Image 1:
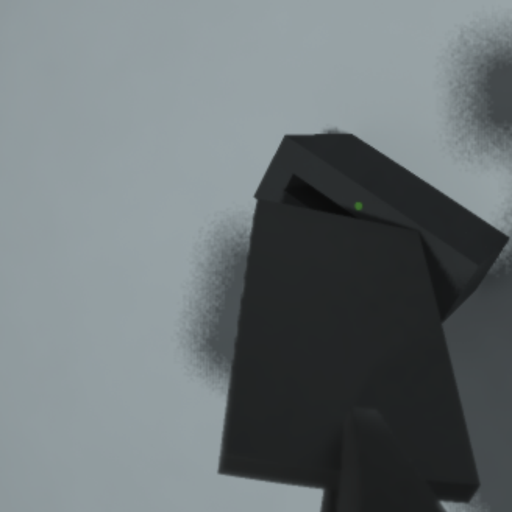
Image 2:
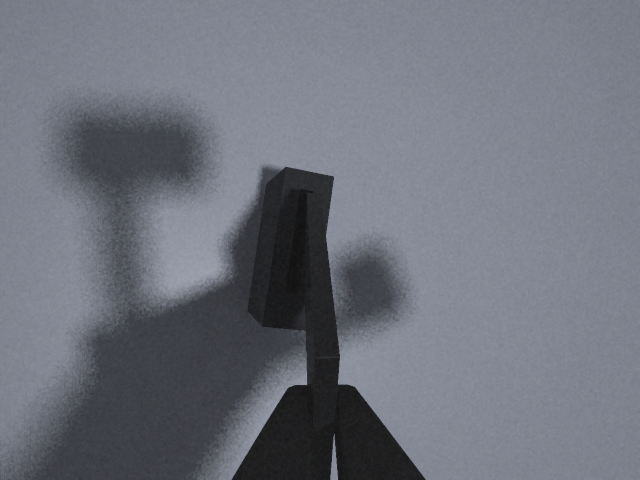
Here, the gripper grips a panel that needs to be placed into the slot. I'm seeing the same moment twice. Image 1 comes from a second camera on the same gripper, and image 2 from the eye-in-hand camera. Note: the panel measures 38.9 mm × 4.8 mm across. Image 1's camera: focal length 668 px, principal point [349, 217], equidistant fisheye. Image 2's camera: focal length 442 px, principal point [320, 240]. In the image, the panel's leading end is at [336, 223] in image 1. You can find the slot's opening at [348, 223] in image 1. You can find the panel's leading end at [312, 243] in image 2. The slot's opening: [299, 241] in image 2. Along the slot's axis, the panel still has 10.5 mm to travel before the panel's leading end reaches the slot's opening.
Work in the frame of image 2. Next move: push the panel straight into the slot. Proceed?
Not yet. Swing the panel's back end 11° right and 32° up in the image, pivoting on its leading end. Turn it 12° clockwise, as seen from its back end. Shift the panel 2 mm left and 1 mm up in the image. Then push it straight in.
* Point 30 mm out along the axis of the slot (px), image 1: [291, 242]
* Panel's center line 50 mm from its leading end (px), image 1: [345, 369]
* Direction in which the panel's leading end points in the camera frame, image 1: [-0.05, -0.50, 0.86]
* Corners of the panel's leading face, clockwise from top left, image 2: [306, 192], [320, 192], [317, 287], [304, 287]
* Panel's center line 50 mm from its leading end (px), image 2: [318, 341]
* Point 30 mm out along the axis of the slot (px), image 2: [322, 239]
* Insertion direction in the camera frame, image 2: [-0.28, 0.02, 0.96]
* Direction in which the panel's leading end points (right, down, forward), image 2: [-0.05, -0.50, 0.86]
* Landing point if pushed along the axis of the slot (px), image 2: [304, 243]
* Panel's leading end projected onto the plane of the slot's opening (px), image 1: [354, 217]
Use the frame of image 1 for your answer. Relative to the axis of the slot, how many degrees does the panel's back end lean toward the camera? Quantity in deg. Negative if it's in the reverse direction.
17
